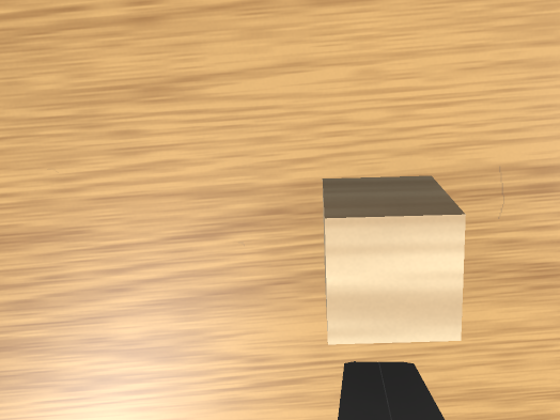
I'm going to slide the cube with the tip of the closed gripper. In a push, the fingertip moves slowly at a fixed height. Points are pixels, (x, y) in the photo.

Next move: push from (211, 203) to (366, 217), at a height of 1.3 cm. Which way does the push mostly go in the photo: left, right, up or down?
right

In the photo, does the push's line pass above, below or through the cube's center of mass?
Above it

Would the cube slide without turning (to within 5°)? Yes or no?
No
